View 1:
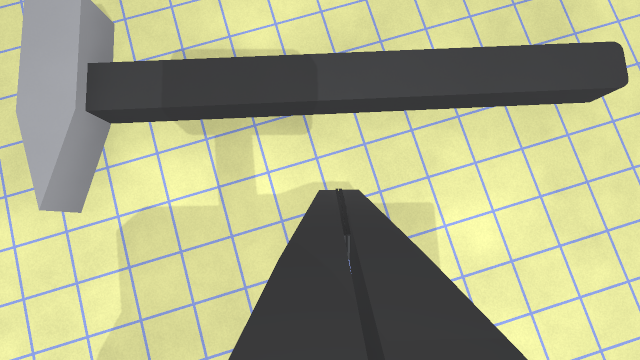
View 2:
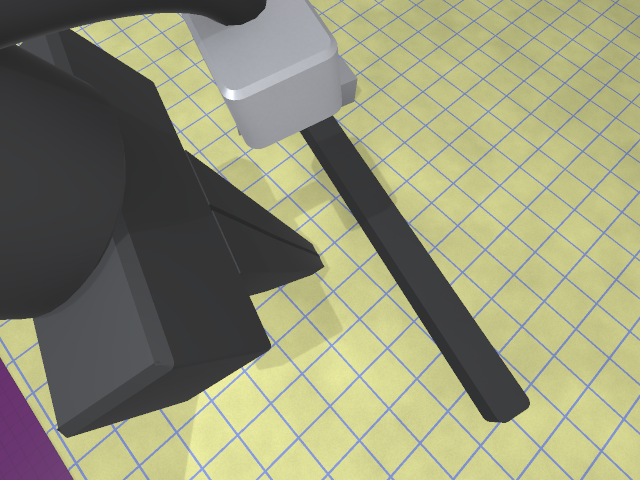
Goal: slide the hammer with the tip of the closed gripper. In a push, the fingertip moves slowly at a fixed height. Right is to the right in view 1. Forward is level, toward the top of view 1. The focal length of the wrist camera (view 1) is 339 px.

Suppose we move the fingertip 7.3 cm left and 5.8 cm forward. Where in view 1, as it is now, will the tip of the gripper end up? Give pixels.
(183, 76)

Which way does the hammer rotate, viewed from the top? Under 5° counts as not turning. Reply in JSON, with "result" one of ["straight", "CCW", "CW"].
{"result": "CCW"}
